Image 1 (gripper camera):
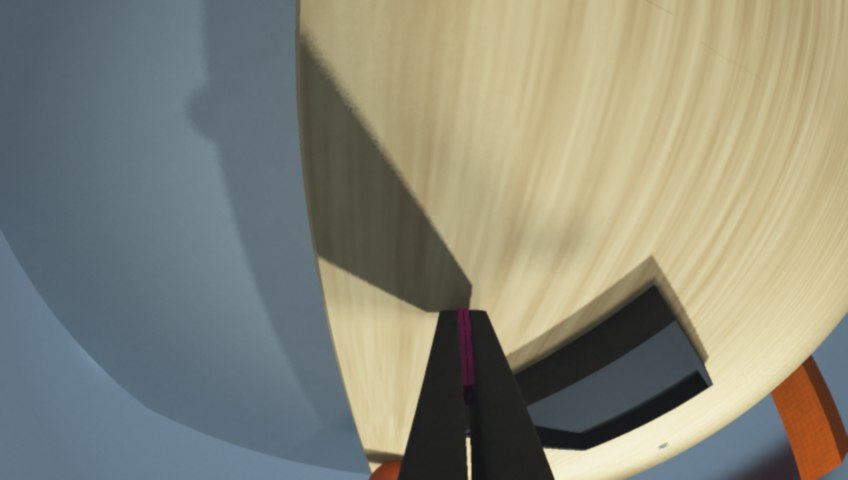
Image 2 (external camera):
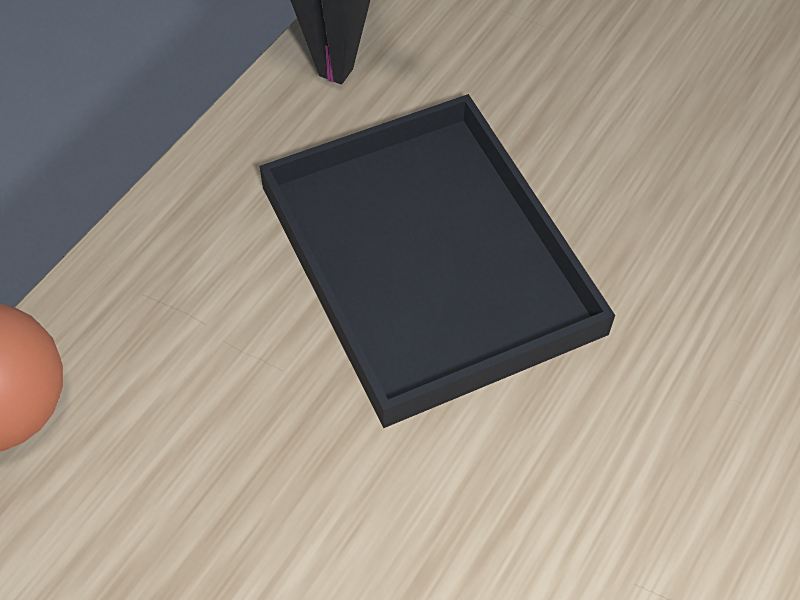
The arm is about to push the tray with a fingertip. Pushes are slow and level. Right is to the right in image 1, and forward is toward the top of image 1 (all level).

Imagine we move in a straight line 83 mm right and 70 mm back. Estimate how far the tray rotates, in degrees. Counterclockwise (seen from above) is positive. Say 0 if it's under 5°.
0

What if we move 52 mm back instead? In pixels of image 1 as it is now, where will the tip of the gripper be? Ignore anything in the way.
(450, 387)
